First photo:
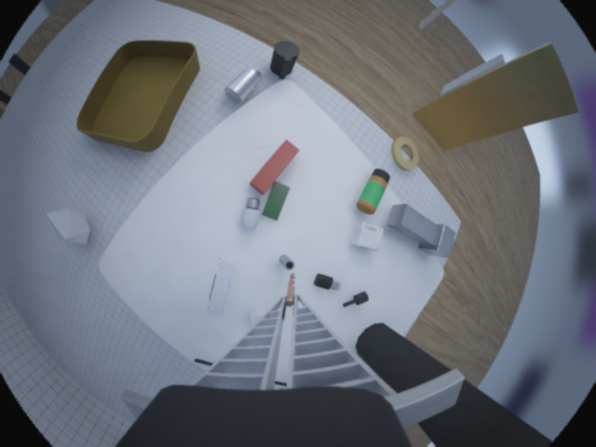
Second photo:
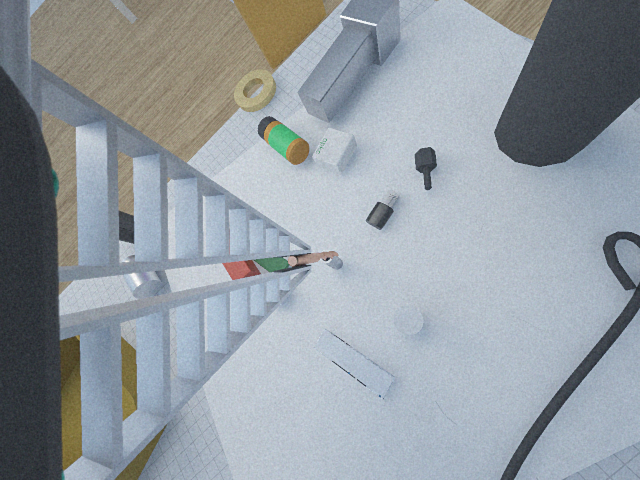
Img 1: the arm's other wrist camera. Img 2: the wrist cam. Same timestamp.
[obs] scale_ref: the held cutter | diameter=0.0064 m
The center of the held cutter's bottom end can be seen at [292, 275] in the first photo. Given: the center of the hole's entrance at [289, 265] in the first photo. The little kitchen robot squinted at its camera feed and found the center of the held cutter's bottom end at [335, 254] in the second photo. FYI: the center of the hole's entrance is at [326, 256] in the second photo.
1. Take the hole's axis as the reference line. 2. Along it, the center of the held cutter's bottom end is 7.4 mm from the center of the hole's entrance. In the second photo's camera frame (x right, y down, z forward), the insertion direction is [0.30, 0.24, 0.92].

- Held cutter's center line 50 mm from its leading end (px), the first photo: [290, 291]
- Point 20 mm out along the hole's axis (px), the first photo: [293, 269]
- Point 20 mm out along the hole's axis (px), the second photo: [318, 251]
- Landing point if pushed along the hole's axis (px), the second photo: [337, 256]
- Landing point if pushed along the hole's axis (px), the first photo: [291, 273]
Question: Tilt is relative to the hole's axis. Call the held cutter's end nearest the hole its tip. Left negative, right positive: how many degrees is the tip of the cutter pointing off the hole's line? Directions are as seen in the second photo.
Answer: 3°
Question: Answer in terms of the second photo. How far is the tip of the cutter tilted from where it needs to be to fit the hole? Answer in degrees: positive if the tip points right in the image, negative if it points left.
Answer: +3°
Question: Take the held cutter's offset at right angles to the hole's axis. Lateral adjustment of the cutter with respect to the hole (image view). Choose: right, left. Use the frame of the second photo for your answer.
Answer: Left
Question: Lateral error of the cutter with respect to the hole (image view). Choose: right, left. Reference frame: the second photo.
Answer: Right
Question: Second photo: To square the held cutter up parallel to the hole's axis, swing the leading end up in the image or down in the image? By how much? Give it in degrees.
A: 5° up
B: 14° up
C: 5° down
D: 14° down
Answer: D
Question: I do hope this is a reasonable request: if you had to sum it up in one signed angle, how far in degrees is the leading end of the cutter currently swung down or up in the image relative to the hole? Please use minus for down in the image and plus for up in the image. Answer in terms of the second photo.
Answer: +14°
